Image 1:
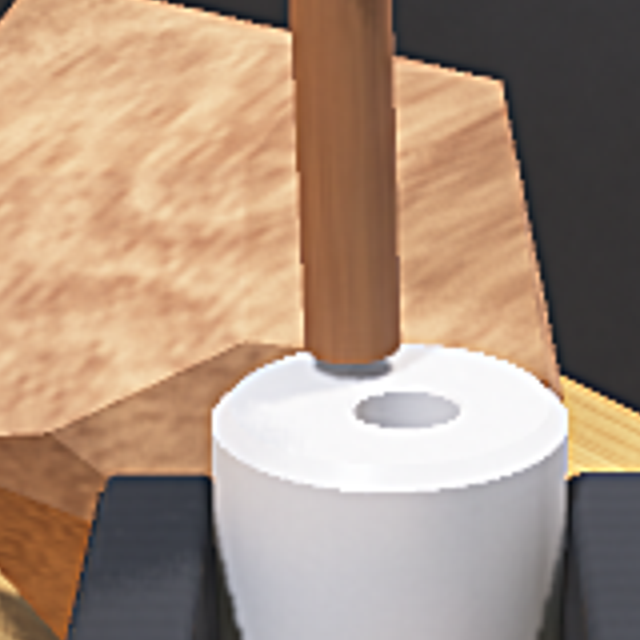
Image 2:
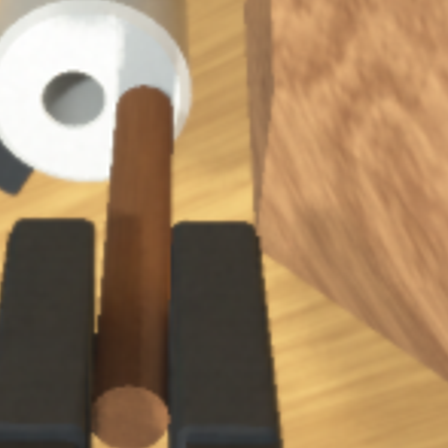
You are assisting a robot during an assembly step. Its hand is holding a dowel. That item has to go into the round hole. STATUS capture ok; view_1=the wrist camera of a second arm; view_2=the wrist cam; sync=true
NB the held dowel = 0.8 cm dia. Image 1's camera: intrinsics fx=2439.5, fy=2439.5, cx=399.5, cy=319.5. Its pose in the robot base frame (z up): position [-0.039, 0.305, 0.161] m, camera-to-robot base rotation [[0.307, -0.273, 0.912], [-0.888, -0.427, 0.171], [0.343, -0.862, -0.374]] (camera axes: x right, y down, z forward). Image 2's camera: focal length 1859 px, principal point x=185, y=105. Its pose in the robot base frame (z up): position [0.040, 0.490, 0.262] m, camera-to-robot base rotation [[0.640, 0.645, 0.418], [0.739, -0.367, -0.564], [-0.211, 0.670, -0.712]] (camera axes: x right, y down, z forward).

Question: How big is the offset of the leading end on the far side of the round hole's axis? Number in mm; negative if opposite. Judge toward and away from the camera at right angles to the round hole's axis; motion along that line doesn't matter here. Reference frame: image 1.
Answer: +8.7
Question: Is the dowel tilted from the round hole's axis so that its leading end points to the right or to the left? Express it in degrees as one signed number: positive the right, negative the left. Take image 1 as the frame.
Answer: +1
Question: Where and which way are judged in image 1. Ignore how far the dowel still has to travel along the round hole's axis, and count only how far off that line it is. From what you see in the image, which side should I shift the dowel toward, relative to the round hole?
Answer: The right
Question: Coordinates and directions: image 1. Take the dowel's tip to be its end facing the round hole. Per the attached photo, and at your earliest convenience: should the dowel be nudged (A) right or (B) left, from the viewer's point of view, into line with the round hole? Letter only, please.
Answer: A
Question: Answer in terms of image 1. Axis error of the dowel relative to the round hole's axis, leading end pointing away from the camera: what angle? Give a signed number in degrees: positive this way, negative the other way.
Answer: +2
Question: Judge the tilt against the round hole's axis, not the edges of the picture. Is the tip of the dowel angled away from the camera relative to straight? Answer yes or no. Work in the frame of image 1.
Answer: yes
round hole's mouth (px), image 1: x=406, y=406
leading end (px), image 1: x=352, y=345
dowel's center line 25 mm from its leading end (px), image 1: x=342, y=54
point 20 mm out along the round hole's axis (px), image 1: x=407, y=166
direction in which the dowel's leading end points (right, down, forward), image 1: [0.03, 0.92, 0.38]
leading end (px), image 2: x=144, y=111
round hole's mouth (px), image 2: x=74, y=100
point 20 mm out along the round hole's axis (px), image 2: x=68, y=171
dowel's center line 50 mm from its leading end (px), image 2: x=135, y=301
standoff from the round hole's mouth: 1.9 mm
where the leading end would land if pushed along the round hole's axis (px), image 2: x=144, y=105
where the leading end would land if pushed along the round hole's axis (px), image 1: x=353, y=367
